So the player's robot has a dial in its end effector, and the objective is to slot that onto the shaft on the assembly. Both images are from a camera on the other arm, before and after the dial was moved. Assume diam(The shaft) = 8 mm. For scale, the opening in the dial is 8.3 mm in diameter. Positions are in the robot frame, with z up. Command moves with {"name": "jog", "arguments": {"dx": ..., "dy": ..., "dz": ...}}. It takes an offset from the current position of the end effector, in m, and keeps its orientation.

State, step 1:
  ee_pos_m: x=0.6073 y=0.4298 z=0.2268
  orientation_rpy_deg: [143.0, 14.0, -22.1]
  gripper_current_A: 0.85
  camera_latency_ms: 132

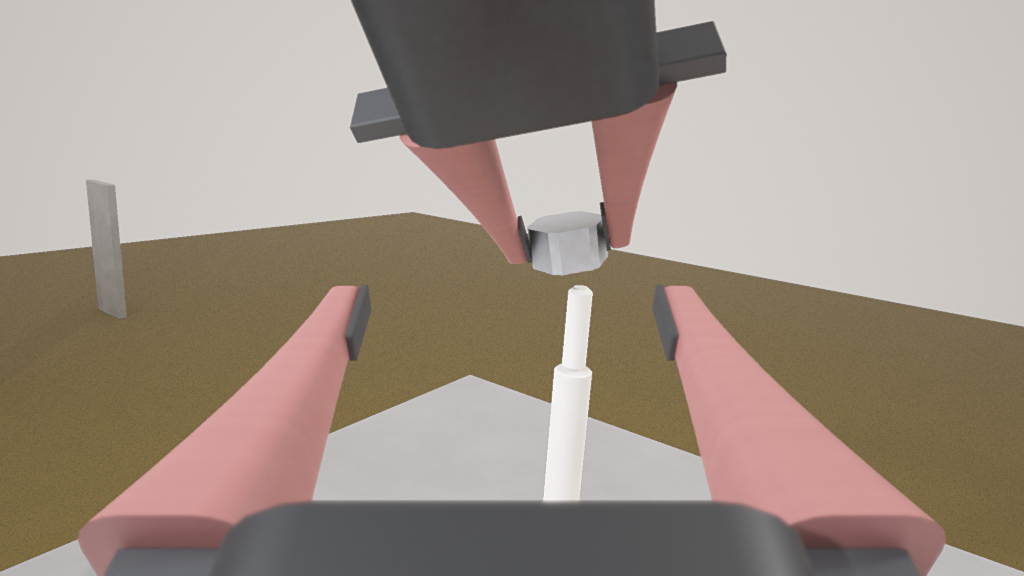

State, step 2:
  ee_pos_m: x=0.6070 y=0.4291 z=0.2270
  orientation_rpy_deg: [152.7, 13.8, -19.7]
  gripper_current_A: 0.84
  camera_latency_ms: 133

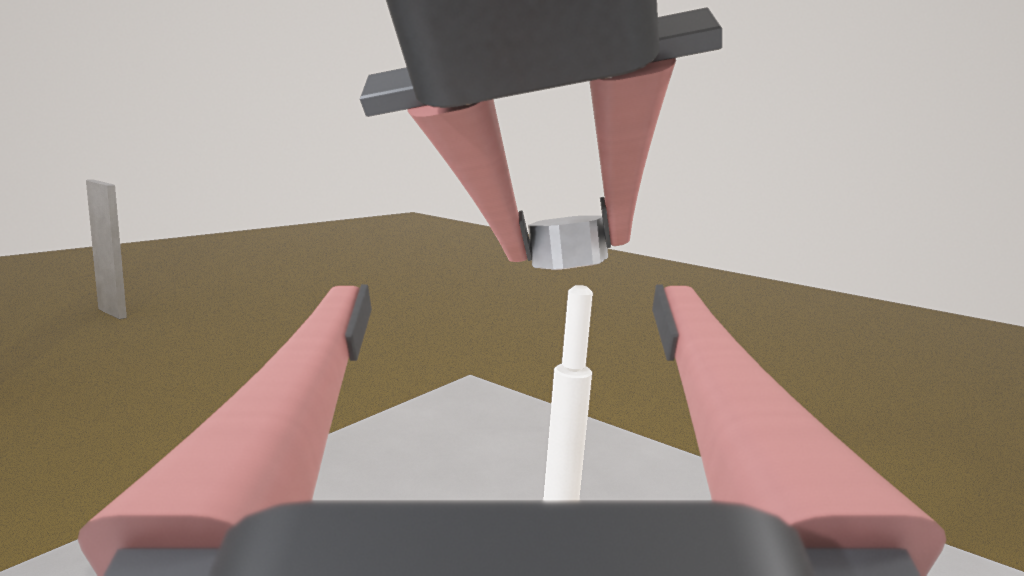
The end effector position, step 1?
x=0.6073 y=0.4298 z=0.2268

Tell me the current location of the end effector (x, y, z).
x=0.6070 y=0.4291 z=0.2270
